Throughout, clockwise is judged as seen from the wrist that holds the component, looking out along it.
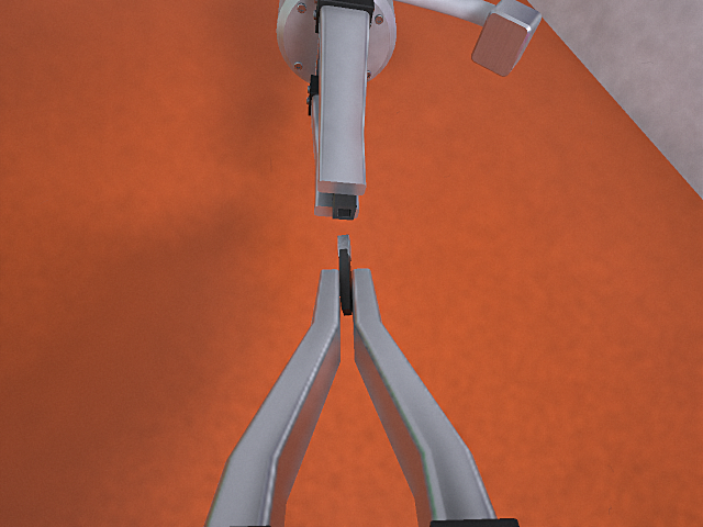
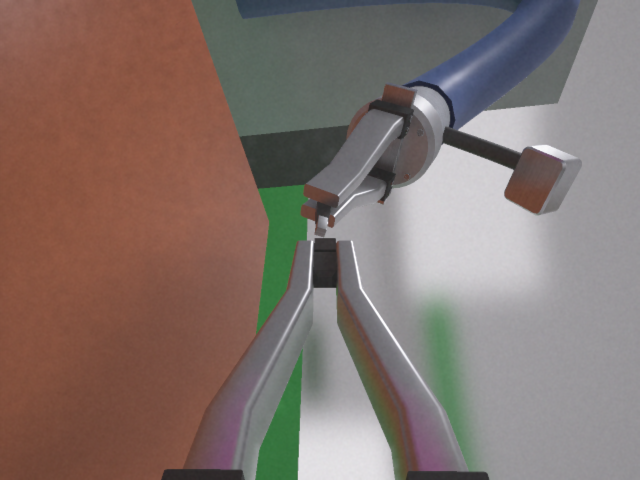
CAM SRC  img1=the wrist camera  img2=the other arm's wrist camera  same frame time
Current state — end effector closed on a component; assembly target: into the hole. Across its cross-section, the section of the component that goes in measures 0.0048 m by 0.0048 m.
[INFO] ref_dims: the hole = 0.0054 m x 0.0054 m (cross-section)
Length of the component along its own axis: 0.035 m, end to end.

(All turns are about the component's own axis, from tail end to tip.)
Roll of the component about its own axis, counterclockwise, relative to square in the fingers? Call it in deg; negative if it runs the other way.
9

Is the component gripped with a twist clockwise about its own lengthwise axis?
no
